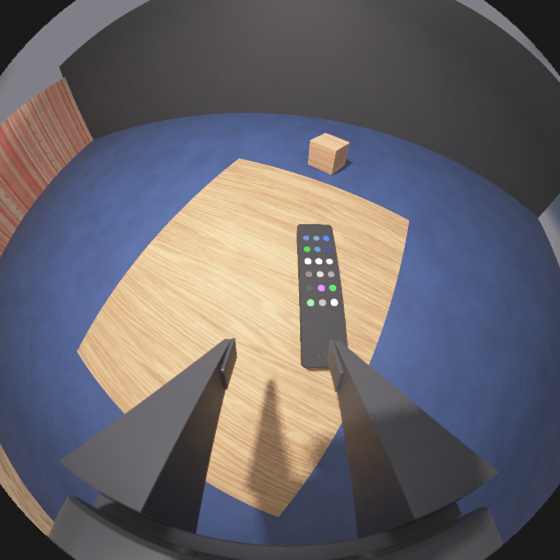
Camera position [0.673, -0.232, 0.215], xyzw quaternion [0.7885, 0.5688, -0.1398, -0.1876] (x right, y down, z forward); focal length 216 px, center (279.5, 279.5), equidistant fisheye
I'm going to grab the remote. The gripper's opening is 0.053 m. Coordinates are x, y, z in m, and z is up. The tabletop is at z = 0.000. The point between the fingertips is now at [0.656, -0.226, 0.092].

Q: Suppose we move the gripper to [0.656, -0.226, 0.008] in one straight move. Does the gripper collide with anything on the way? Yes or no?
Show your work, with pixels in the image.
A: Path of the gripper's tip: [282, 349] to [282, 362]
Height above the table: 0.092 m to 0.008 m
After 0.070 m, a finger hits the remote at [311, 366].
Answer: Yes
